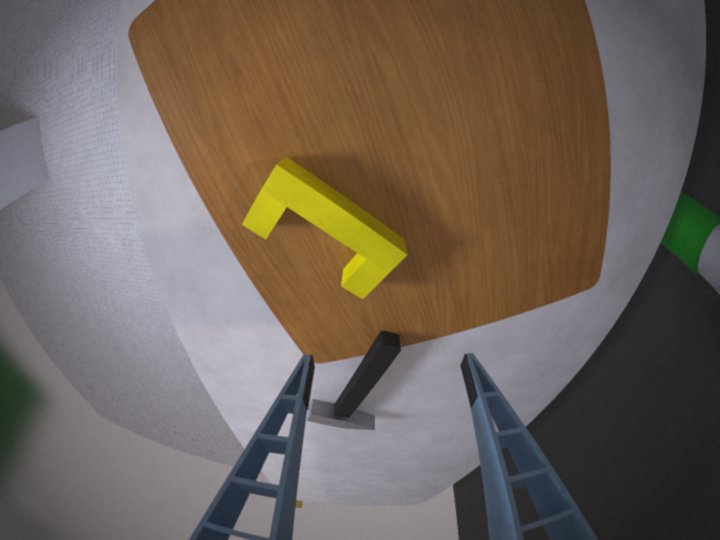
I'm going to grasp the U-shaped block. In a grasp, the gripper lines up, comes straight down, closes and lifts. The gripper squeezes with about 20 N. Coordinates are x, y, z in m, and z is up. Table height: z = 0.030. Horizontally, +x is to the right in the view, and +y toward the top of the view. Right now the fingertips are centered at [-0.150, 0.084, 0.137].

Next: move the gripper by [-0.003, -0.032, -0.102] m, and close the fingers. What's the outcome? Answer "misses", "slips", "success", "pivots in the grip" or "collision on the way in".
slips

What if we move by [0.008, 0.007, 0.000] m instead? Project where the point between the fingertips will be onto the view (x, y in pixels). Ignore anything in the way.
[410, 352]

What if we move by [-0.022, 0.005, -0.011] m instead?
[340, 336]

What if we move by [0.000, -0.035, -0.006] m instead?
[384, 391]

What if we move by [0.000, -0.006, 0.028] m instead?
[391, 423]

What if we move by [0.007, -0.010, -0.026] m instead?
[398, 334]

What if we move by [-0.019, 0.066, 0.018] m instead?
[334, 253]

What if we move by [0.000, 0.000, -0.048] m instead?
[385, 294]
